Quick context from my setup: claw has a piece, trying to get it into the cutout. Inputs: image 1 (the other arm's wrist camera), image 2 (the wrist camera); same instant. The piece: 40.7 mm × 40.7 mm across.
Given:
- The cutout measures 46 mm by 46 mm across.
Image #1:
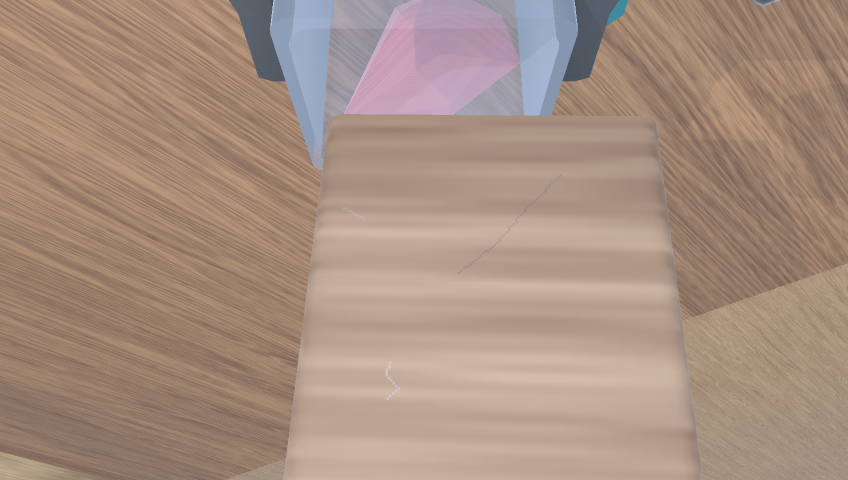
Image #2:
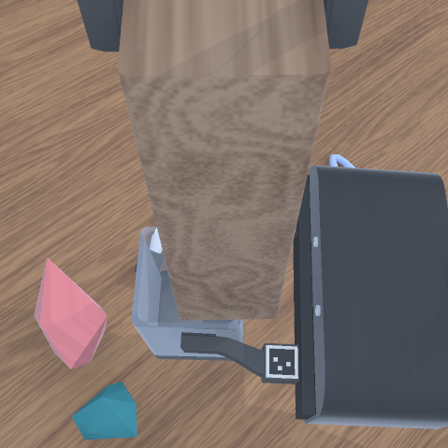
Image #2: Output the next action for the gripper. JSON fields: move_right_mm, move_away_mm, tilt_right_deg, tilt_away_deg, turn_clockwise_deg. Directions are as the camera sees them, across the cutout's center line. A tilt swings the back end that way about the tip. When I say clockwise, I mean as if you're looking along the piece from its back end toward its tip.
{"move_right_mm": -17.3, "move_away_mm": 13.4, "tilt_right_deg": -2, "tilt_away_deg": -2, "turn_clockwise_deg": 3}
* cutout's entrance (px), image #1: (424, 109)
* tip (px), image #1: (483, 195)
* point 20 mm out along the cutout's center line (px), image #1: (424, 200)
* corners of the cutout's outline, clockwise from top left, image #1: (283, 28), (564, 28), (523, 167), (324, 167)
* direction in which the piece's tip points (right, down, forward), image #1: [0.04, -0.91, 0.41]
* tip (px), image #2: (227, 273)
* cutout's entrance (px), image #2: (188, 275)
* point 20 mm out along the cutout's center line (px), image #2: (184, 260)
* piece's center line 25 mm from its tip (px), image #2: (227, 249)
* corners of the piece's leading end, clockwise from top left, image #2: (180, 231), (272, 230), (277, 318), (178, 320)
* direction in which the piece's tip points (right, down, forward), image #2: [0.00, 0.45, 0.89]
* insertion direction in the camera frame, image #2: [0.04, 0.42, 0.91]
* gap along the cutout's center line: 28.9 mm
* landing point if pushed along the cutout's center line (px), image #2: (229, 294)
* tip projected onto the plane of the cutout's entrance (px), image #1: (477, 41)
